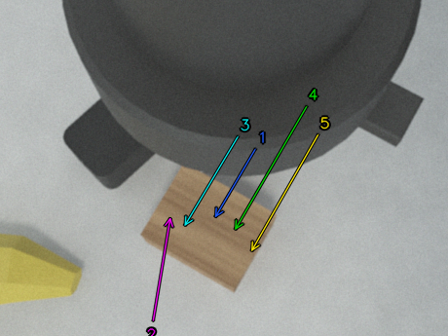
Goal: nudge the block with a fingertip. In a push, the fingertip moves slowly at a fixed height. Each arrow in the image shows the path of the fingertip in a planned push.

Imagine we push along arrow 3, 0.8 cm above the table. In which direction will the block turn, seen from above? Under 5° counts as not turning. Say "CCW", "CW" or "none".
CCW

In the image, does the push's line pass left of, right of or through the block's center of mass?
Left of it

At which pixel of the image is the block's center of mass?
(209, 229)

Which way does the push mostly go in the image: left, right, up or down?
down
